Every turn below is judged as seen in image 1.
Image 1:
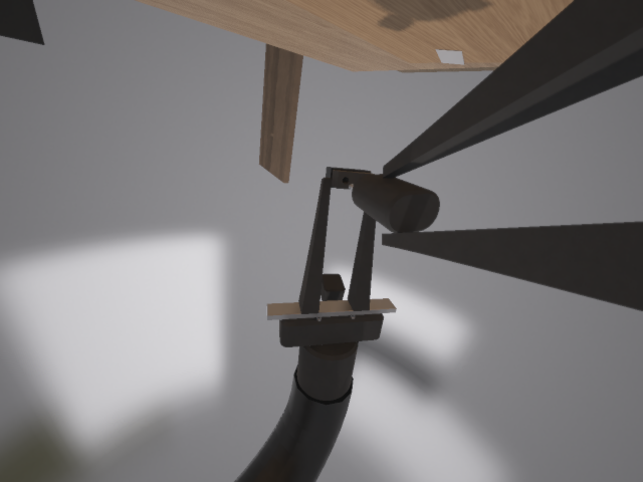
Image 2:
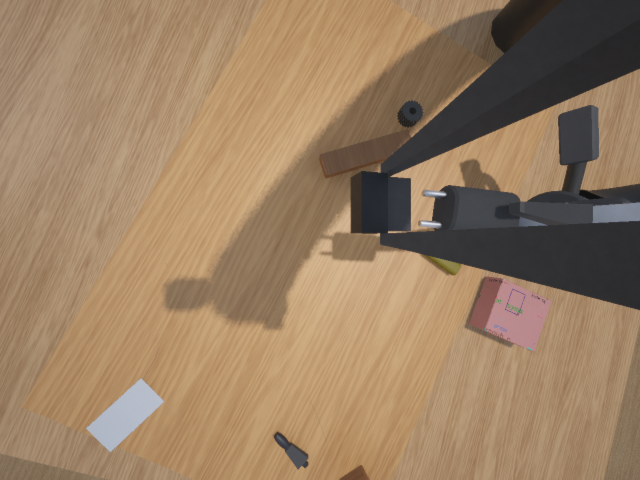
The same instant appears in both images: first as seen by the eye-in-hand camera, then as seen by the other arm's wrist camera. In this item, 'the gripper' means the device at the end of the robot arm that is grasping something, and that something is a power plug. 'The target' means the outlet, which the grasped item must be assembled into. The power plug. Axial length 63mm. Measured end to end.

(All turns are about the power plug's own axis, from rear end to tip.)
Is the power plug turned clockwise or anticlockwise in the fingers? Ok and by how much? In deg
anticlockwise, 7.8 degrees
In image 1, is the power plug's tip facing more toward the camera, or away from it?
away
